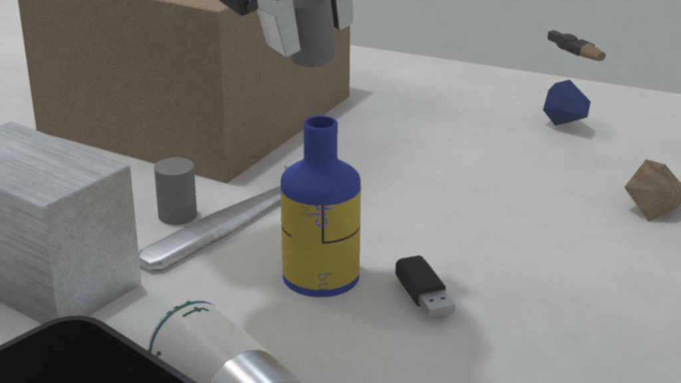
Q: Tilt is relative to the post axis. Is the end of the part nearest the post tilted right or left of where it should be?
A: right

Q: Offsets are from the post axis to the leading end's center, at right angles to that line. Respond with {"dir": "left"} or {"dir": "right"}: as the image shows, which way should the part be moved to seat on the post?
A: {"dir": "right"}

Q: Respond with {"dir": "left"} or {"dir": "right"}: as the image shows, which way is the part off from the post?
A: {"dir": "left"}

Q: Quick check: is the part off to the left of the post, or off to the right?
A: It's off to the left.

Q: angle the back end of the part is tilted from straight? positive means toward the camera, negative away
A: +12.8°

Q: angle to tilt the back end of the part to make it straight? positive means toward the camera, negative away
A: -12.8°

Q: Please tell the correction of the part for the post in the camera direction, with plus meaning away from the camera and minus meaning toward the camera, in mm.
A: -3.7 mm

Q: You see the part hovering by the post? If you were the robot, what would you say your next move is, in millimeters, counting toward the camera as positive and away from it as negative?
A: +3.7 mm
